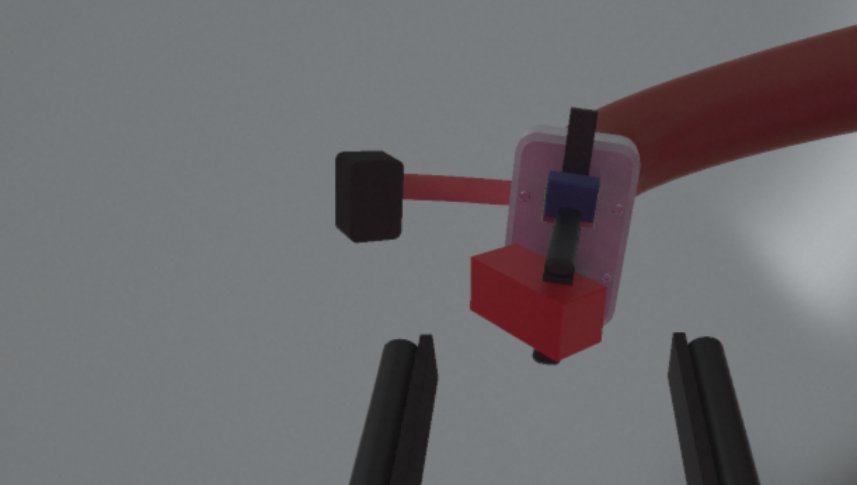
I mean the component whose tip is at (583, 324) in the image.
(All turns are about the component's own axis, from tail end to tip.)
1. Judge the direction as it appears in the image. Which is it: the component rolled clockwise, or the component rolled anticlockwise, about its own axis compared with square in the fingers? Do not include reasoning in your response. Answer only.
Anticlockwise
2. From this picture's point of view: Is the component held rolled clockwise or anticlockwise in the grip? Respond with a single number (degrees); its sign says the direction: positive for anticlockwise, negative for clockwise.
5
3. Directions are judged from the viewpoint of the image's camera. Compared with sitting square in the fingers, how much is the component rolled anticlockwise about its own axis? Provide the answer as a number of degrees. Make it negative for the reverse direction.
5
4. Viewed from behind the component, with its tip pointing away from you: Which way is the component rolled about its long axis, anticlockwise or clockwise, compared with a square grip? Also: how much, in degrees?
5° clockwise
